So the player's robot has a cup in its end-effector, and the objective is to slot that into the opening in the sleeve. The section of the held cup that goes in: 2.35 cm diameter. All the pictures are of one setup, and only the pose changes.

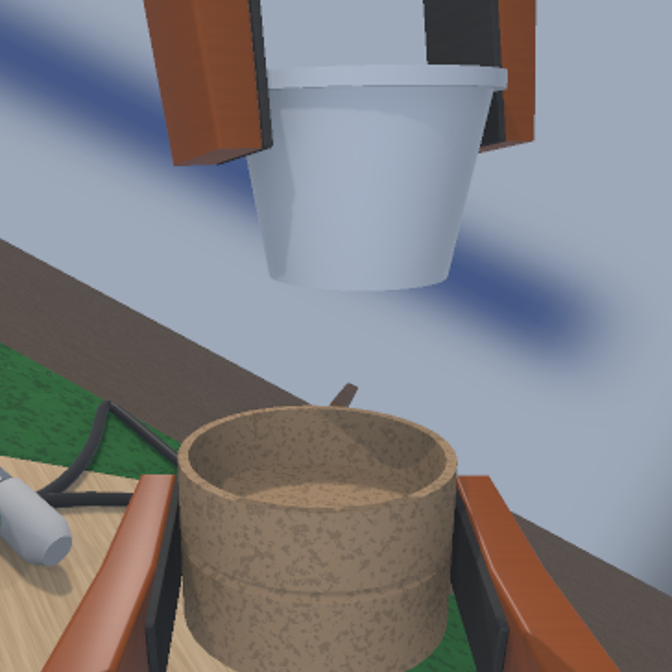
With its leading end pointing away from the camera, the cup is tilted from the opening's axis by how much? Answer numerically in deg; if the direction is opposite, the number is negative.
0
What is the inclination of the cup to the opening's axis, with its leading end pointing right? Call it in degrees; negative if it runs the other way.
0
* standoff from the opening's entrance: 26.7 mm

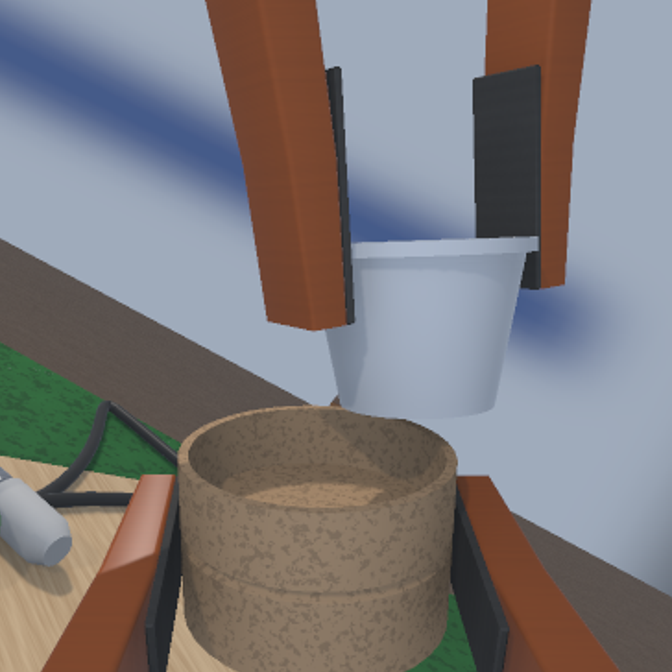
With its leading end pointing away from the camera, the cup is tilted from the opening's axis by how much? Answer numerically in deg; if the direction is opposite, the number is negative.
-7
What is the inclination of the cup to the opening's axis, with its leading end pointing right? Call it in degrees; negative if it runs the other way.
+2
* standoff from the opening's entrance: 4.2 mm

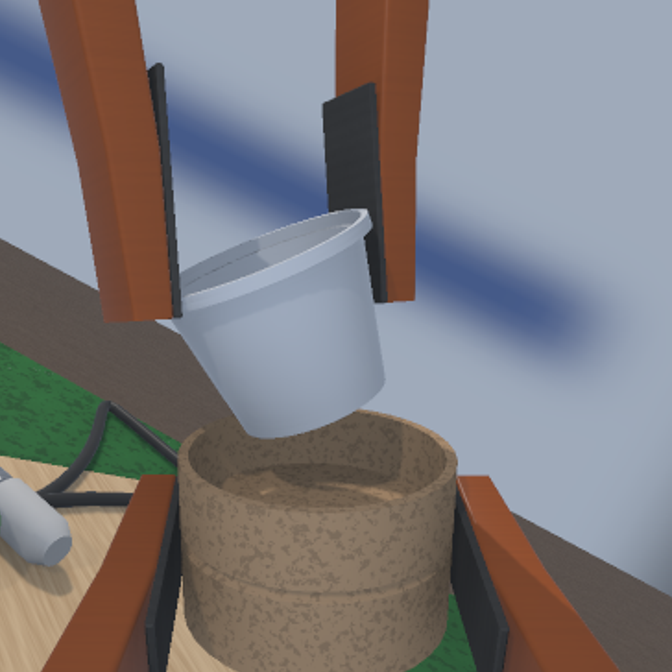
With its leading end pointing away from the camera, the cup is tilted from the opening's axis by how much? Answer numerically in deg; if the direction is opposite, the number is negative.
+2
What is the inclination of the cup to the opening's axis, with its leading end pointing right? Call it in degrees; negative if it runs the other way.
+21
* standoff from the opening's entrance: 4.3 mm

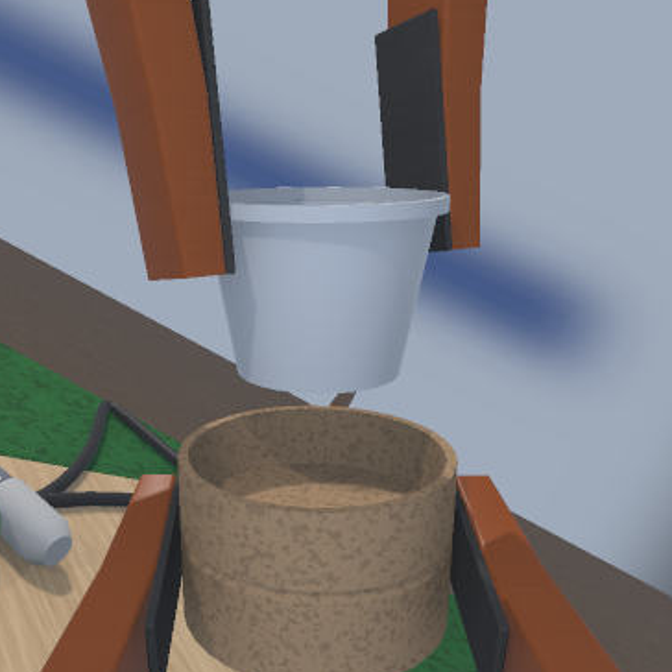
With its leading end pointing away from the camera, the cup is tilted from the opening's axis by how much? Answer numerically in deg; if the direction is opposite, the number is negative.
0
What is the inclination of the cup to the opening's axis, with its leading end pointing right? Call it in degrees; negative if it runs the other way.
0
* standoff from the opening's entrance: 11.6 mm

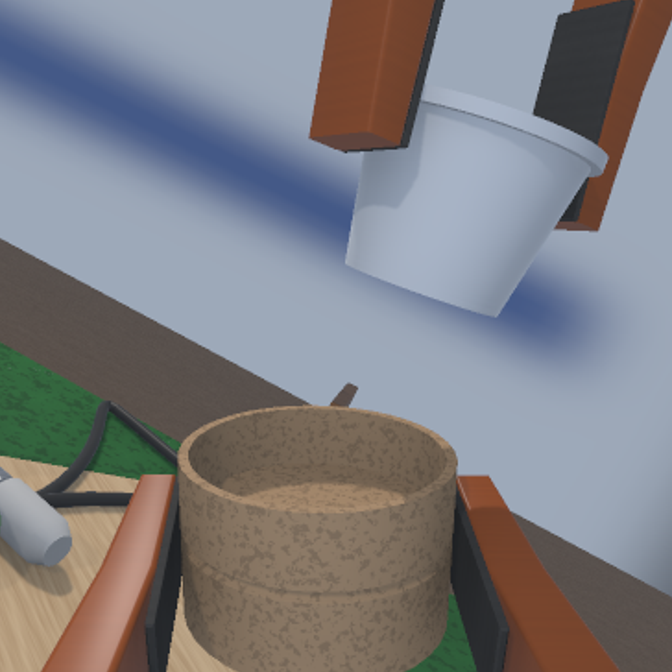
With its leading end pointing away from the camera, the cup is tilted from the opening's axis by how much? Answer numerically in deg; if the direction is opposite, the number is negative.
-7
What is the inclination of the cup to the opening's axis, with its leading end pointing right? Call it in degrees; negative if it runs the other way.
-19
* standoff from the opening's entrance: 22.3 mm

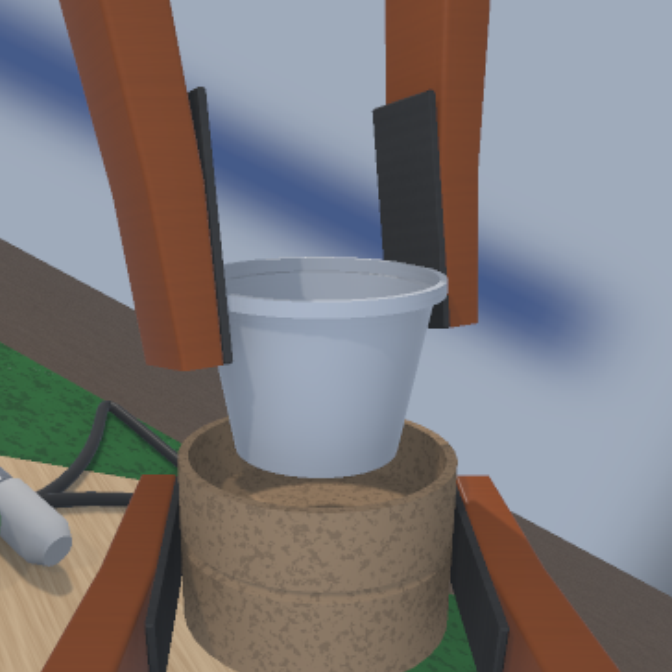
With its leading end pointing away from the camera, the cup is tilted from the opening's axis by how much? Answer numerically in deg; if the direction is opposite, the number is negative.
0
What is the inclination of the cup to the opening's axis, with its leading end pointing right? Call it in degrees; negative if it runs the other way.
0
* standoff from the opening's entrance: 0.9 mm
